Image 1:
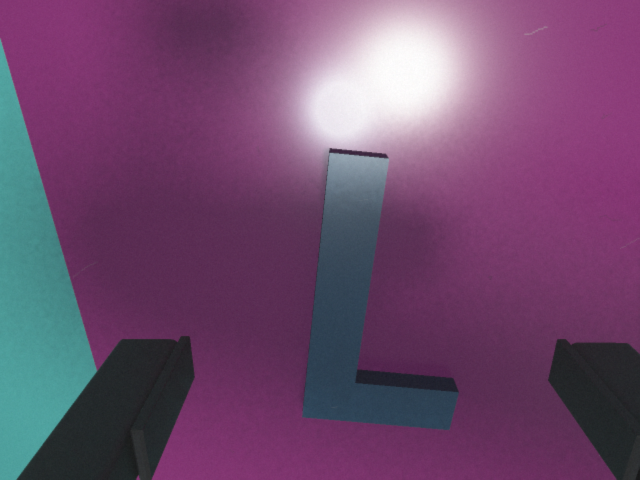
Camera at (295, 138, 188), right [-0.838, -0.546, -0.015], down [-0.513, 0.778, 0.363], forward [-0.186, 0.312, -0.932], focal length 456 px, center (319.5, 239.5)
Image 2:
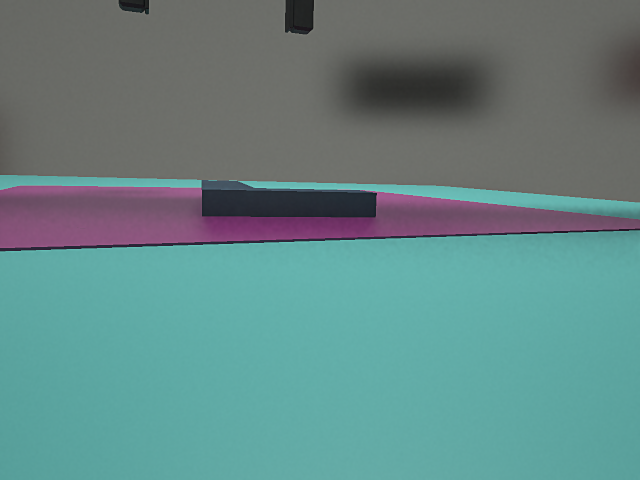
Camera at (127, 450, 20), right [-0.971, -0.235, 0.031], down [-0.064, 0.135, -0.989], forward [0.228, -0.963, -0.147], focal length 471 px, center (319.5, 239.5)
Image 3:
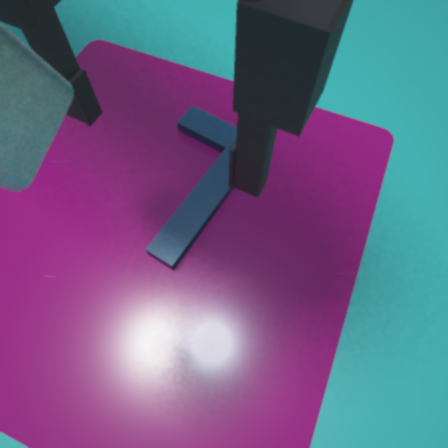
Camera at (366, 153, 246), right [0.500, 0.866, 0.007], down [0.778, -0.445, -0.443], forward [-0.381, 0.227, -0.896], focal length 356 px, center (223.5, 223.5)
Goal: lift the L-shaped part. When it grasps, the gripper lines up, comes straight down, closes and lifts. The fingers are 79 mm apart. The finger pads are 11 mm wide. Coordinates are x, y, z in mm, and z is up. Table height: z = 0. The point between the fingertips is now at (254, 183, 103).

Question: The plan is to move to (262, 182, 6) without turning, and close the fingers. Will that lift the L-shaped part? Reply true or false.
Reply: true

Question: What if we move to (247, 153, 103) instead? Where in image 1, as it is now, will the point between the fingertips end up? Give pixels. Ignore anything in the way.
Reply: (486, 269)

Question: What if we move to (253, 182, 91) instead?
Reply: (372, 325)

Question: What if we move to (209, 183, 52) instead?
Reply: (464, 328)

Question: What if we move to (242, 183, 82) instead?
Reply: (399, 329)

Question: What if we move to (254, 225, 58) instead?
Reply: (287, 364)

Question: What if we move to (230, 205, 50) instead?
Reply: (376, 339)

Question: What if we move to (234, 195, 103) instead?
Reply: (409, 429)

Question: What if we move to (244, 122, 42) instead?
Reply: (495, 112)
